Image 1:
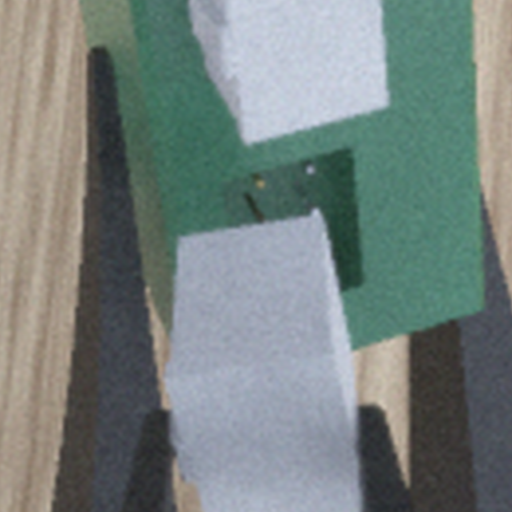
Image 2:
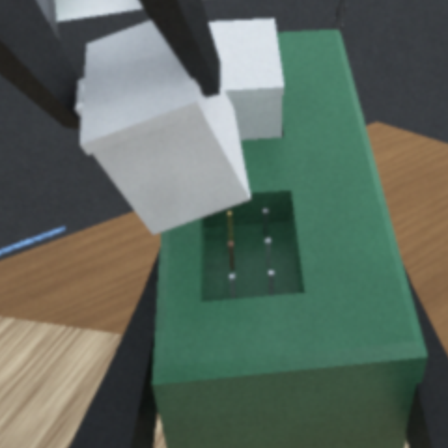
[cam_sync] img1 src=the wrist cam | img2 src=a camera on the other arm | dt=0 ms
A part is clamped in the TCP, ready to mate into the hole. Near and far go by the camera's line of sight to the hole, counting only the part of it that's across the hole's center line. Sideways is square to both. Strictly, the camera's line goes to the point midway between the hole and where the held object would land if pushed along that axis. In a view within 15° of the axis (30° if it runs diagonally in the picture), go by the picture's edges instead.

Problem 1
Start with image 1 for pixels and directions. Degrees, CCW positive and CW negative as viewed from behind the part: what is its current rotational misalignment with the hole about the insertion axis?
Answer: 5.2°
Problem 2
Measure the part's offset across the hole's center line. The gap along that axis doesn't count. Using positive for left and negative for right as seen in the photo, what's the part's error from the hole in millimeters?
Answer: +5.8 mm
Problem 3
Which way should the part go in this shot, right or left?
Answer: It should go right.
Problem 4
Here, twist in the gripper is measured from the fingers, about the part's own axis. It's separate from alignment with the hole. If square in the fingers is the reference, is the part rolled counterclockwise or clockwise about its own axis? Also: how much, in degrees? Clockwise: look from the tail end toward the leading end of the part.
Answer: 10.2° counterclockwise
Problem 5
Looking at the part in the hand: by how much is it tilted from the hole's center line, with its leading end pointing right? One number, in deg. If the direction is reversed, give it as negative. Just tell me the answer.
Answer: 17.2
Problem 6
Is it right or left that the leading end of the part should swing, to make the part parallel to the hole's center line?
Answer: left
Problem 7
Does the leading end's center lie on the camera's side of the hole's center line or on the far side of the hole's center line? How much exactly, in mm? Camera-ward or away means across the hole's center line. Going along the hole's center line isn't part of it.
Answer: 6.0 mm to the camera's side
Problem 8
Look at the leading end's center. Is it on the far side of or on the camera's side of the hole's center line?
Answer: camera's side
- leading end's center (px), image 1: [267, 296]
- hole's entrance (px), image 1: [295, 235]
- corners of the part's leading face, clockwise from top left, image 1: [178, 235], [321, 211], [352, 353], [217, 375]
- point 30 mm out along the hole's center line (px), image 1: [399, 408]
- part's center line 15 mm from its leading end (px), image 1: [269, 401]
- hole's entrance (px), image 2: [249, 241]
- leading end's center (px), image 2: [196, 168]
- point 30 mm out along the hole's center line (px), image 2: [244, 100]
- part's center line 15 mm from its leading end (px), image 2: [155, 100]
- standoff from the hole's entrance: 13.4 mm
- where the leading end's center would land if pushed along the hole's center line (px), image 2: [202, 225]
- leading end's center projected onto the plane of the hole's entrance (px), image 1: [230, 225]
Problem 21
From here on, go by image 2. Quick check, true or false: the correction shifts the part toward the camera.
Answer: True
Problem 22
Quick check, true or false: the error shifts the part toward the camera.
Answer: False
